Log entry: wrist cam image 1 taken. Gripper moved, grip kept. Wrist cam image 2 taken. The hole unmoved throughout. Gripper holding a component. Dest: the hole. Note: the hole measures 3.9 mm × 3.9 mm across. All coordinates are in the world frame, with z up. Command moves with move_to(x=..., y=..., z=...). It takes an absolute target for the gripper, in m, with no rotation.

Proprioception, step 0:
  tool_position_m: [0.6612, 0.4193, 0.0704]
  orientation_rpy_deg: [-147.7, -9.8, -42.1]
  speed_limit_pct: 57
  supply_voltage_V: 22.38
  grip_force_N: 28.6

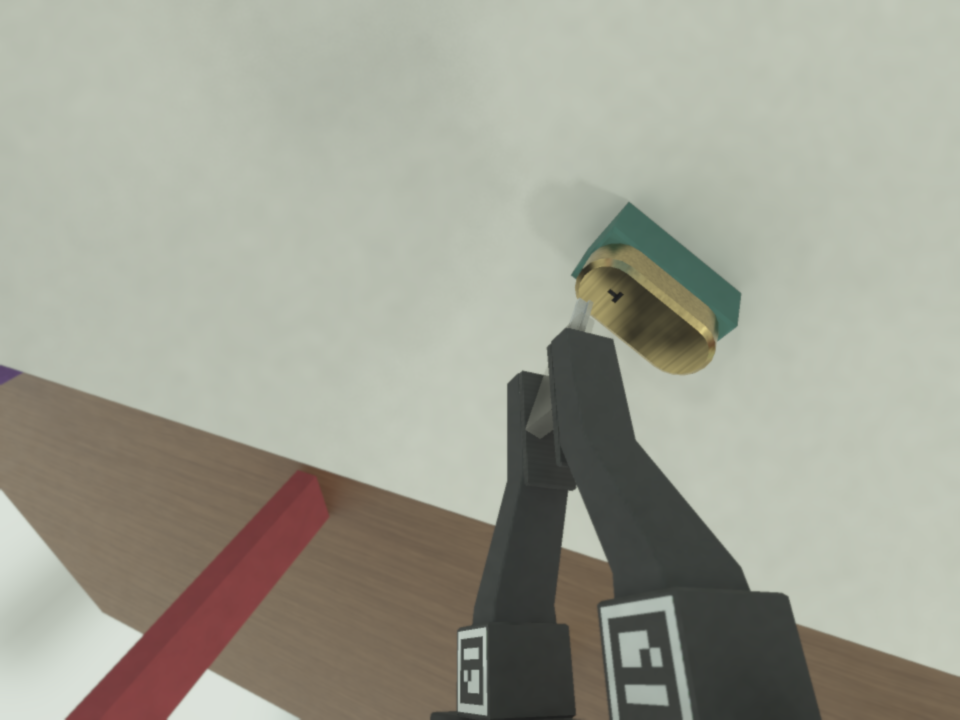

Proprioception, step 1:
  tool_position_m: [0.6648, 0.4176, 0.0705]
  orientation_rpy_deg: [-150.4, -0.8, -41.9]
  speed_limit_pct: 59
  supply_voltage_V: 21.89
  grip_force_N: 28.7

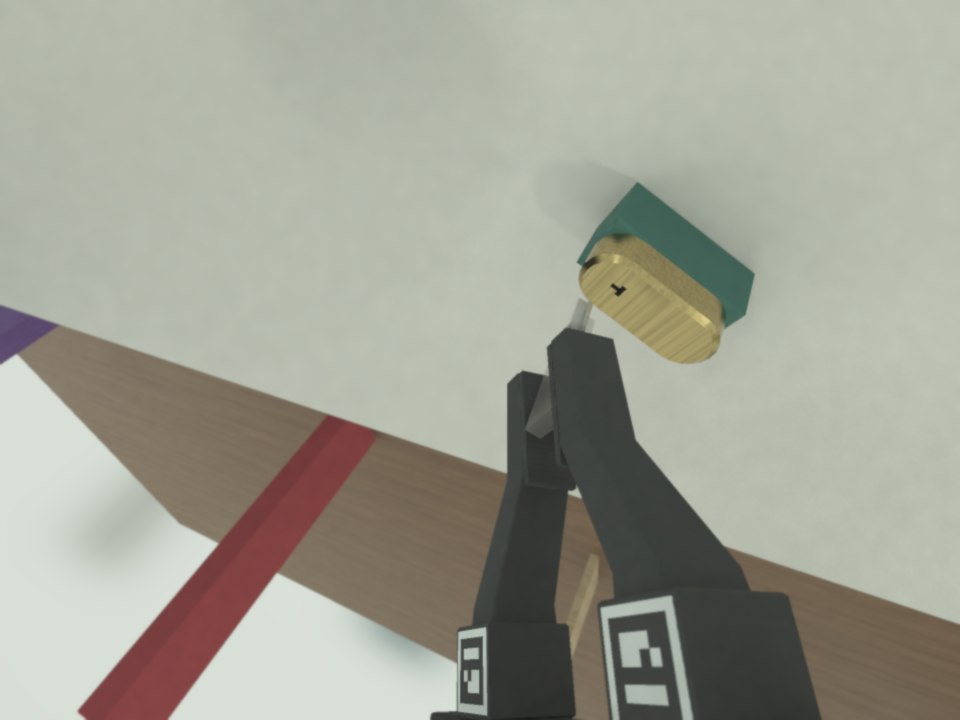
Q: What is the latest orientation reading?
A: [-150.4, -0.8, -41.9]
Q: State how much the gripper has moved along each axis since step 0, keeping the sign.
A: [0.0036, -0.0017, 0.0001]
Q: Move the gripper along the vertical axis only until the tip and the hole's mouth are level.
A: move_to(x=0.6648, y=0.4176, z=0.0585)
